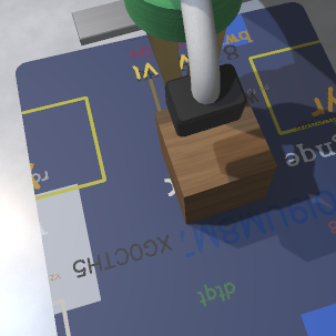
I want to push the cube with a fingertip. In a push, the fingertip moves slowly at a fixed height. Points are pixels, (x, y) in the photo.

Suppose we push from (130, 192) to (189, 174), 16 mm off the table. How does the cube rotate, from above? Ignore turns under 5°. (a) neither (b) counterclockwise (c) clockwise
a
